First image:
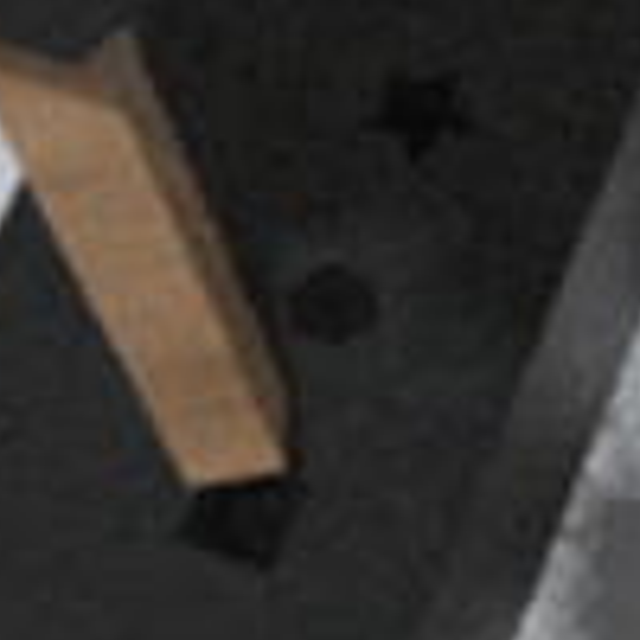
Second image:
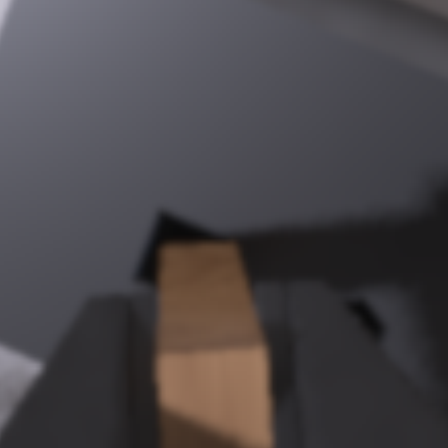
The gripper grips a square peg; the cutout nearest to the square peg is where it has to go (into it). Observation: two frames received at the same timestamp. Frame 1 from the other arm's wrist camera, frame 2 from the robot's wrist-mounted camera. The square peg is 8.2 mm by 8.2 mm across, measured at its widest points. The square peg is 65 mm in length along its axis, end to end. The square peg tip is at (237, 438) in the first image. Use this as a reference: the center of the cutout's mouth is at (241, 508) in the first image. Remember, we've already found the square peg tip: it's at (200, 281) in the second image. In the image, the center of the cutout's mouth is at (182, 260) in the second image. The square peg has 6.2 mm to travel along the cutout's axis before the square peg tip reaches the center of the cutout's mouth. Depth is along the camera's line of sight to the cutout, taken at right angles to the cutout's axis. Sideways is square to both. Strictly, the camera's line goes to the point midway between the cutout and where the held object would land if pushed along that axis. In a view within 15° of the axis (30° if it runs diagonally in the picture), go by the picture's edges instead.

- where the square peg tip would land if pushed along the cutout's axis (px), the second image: (209, 266)

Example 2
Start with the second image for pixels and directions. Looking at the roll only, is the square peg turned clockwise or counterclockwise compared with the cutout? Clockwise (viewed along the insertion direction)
counterclockwise

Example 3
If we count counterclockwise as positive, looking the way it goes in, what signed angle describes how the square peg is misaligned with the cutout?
25°

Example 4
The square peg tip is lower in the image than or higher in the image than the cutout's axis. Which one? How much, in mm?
1 mm lower
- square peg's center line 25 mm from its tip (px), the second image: (204, 318)
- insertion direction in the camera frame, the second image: [0.14, -0.02, 0.99]
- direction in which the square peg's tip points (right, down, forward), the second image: [-0.05, 0.13, 0.99]
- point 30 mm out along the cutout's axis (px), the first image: (169, 312)
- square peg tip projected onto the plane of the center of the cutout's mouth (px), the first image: (249, 474)

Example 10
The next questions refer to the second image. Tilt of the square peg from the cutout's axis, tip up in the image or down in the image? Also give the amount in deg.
9 degrees down

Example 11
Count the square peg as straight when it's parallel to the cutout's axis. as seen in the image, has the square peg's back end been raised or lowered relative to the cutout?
it's been raised.
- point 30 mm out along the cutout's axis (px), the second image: (126, 345)
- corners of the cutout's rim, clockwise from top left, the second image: (161, 211), (230, 241), (203, 309), (135, 279)

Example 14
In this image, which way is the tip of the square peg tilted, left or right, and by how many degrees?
Left, 11 degrees

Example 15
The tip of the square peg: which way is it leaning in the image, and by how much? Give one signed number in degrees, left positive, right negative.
11°
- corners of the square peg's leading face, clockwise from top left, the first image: (191, 409), (284, 392), (284, 469), (188, 485)

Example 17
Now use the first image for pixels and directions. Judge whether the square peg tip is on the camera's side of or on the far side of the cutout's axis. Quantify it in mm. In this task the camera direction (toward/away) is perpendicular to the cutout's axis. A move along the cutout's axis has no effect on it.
3 mm to the far side

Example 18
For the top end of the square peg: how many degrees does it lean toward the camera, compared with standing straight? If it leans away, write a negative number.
-13°

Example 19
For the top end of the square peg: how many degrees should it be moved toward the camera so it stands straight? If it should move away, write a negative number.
+13°
